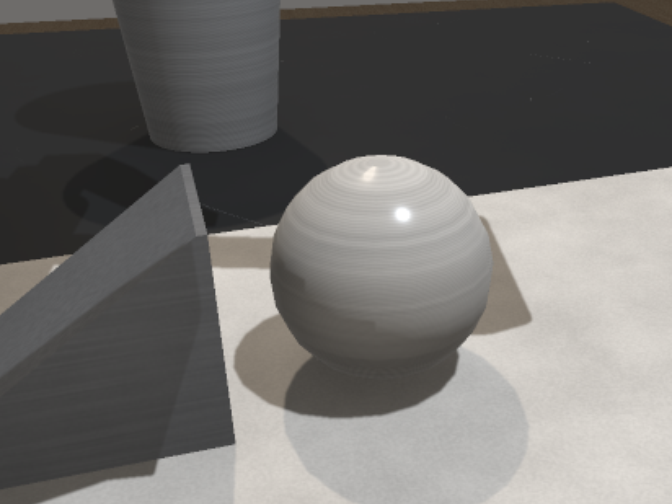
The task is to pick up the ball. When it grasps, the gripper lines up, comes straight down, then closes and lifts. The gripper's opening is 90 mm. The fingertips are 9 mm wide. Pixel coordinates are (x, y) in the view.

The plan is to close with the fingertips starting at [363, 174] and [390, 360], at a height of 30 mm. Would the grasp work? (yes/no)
yes
